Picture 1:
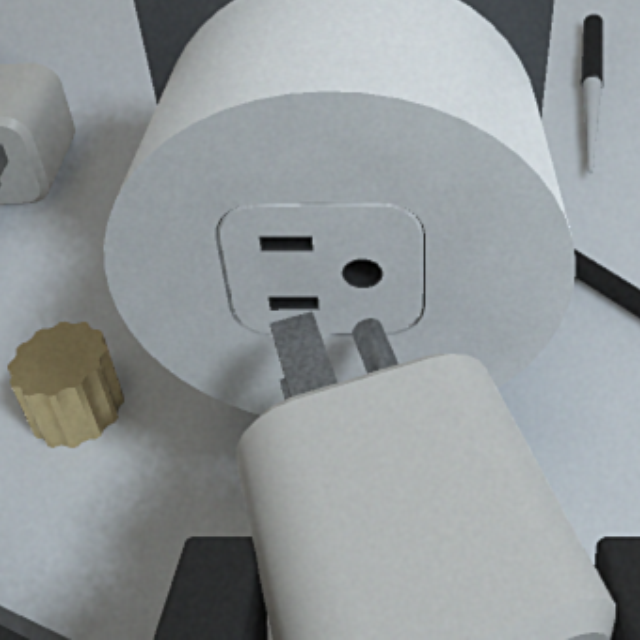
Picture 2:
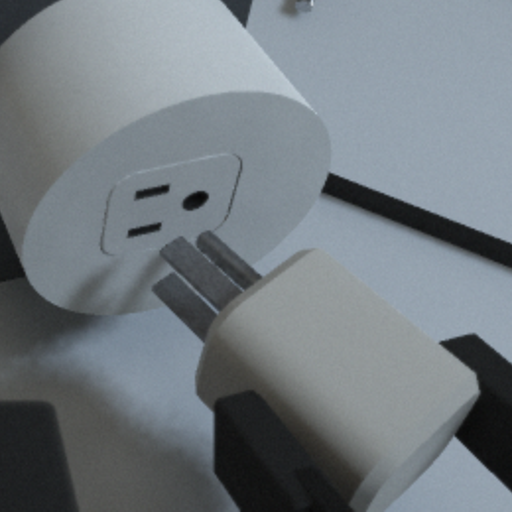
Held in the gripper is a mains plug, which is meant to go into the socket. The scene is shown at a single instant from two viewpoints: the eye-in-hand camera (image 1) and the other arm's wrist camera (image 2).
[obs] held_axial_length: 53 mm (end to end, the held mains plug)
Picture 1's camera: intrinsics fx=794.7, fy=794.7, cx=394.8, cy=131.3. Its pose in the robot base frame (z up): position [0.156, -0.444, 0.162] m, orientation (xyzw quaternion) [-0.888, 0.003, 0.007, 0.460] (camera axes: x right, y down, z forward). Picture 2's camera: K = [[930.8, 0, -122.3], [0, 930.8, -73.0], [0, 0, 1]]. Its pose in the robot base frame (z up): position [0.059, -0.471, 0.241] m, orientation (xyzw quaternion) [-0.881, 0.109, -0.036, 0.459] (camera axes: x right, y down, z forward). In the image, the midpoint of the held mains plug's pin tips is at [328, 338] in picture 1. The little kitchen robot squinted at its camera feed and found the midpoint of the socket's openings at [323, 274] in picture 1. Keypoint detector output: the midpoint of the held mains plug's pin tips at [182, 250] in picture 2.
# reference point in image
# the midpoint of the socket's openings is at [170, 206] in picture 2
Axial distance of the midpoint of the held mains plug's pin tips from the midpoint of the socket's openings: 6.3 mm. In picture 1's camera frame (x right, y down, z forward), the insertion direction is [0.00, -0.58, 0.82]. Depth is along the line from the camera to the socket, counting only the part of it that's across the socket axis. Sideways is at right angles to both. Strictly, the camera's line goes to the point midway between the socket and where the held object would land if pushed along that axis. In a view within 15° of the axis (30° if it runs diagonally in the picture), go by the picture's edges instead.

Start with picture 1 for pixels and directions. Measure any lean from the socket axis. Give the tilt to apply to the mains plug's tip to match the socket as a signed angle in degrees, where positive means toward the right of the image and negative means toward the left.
+19°

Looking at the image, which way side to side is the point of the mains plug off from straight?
Left

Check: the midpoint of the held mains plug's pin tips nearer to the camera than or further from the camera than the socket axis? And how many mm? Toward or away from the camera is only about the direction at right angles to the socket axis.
Further, 7.0 mm

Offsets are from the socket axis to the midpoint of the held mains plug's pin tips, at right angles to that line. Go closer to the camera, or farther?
Closer.

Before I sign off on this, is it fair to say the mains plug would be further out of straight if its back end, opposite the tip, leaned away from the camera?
No

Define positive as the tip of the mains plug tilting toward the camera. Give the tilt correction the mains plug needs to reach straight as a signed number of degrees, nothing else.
3
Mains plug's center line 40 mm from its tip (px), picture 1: [424, 602]
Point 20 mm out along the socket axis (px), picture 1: [312, 384]
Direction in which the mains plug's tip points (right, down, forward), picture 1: [-0.33, -0.54, 0.77]
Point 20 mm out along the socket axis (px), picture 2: [218, 286]
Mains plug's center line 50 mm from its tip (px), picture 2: [399, 452]
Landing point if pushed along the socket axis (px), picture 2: [168, 226]
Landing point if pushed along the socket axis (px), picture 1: [331, 306]

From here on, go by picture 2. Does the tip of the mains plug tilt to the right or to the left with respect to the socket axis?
Left

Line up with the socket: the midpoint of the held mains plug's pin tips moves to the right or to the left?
Right

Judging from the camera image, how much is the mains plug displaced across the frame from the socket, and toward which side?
2.6 mm toward the left
